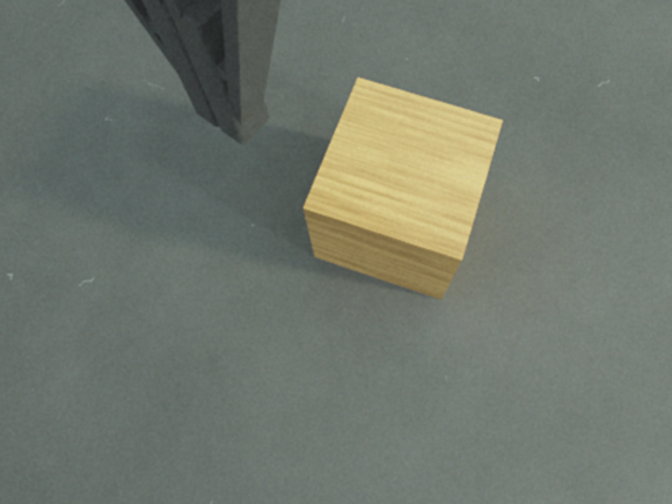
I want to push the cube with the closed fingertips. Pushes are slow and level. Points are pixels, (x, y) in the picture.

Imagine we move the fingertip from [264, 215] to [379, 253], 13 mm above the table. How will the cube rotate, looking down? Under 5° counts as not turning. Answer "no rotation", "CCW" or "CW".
CCW
